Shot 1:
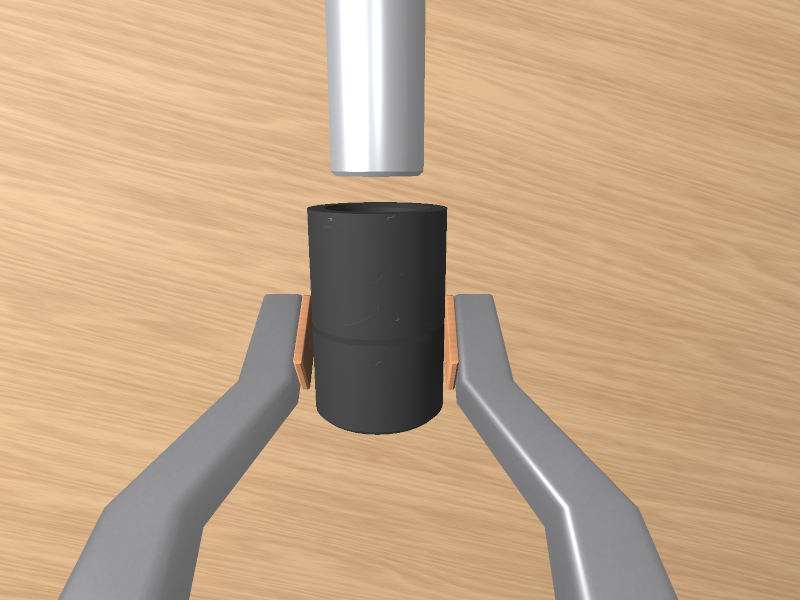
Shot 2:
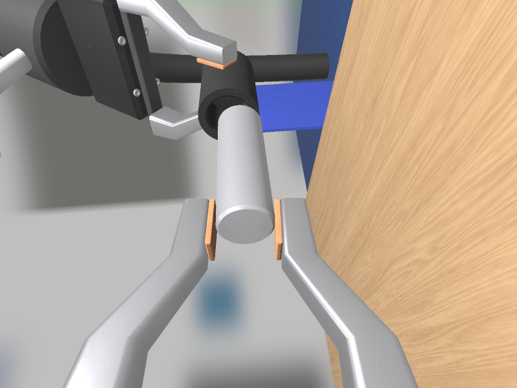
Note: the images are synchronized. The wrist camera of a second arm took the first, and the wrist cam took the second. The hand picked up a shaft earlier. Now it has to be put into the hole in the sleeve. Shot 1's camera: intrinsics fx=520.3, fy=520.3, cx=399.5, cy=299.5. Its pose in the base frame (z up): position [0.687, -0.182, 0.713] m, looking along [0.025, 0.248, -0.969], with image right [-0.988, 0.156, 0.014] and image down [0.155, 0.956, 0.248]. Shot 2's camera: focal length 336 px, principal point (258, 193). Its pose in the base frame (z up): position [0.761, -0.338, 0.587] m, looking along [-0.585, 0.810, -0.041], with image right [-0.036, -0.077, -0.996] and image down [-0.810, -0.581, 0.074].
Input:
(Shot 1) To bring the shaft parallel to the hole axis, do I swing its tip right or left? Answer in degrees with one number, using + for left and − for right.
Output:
0
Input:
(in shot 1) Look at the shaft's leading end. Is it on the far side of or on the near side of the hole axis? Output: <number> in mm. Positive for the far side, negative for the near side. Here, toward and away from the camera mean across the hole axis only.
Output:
+5.3
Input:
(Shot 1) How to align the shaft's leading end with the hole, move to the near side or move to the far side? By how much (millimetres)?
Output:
Near side, 5.3 mm
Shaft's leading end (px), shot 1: (377, 175)
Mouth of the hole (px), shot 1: (377, 207)
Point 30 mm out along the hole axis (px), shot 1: (376, 64)
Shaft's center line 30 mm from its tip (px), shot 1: (375, 35)
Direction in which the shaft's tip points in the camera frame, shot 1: [0.00, 0.97, 0.26]
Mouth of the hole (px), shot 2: (229, 116)
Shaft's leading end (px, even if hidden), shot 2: (239, 123)
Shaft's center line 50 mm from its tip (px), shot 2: (243, 193)
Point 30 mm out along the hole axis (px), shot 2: (229, 152)
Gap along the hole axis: 6.9 mm
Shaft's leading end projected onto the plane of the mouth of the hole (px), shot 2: (239, 116)
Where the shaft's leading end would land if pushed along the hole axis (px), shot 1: (377, 205)
